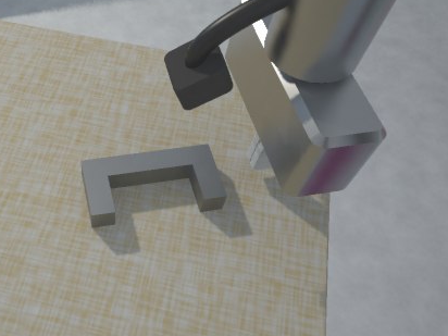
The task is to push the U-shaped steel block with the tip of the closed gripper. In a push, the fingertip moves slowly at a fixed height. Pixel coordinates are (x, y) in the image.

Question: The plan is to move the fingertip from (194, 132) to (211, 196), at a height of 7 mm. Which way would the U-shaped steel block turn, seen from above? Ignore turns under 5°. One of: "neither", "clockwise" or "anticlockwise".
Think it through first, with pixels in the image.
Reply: In the image, it goes mostly down.
The center of mass is at (149, 178).
The push's line passes right of the center of mass.
Pushing down, right of the center of mass, turns it clockwise.
Answer: clockwise
